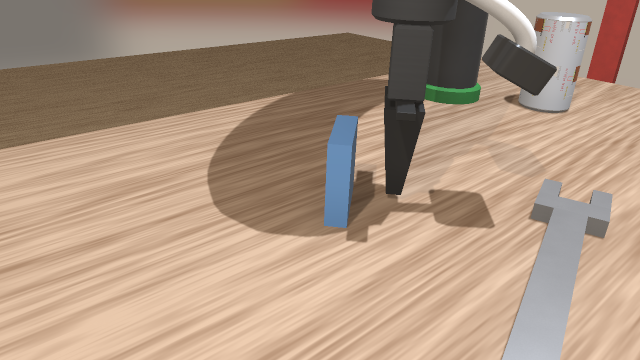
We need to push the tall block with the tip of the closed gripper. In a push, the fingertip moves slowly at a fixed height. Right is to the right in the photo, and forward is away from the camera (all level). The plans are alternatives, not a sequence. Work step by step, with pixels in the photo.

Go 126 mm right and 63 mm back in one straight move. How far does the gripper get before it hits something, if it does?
Path of the gripper's tip: (393, 191) to (579, 236)
Height above the table: 6 mm to 6 mm
After 111 mm, a finger hits the wrench at (549, 222).
Answer: About 111 mm

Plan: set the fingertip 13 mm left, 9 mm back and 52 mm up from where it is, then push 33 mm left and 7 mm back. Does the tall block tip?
Center of mass: (341, 168)
Path: (384, 136) to (342, 138)
The push is 58 mm up, and the edge of the base is 10 mm past the center of mass.
Tipping takes table friction over about 0.2, and most tables have more.
Answer: Yes.
